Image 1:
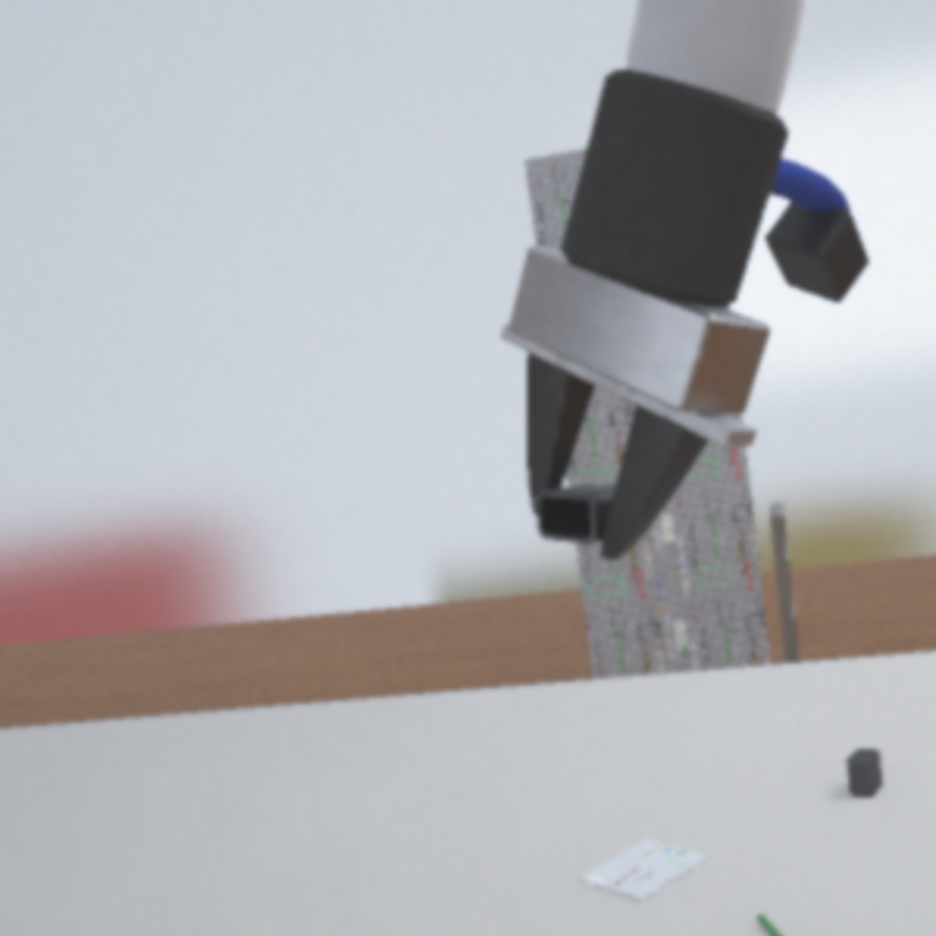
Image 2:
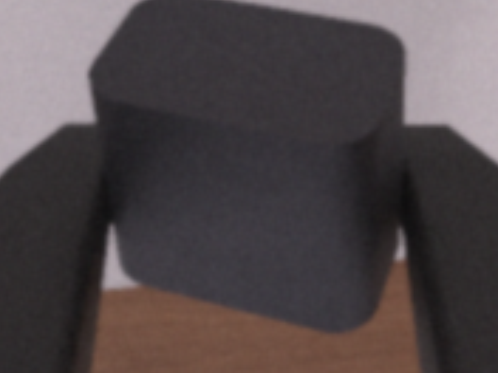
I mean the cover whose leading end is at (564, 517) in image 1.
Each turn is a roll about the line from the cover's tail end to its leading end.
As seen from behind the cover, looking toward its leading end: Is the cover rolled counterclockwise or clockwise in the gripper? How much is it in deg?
19.6 degrees clockwise
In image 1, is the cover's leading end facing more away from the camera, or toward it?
toward
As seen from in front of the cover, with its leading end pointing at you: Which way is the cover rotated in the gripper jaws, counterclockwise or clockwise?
counterclockwise
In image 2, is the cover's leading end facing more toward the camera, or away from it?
away
